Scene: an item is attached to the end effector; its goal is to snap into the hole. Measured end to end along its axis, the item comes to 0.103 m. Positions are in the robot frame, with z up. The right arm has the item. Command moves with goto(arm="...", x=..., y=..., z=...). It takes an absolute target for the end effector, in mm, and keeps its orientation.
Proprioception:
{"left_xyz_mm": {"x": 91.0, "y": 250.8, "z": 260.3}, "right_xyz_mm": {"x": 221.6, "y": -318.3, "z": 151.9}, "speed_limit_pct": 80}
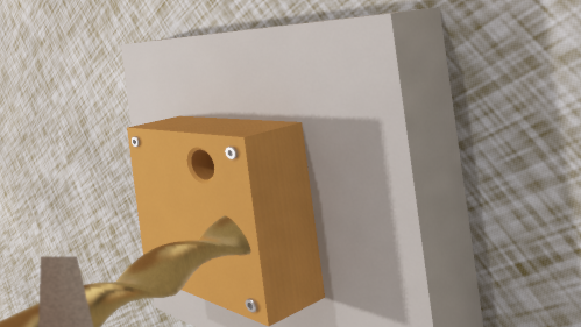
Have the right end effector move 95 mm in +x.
goto(arm="right", x=316.6, y=-318.3, z=151.9)
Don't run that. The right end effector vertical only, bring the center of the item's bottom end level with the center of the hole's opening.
goto(arm="right", x=221.6, y=-318.3, z=113.0)
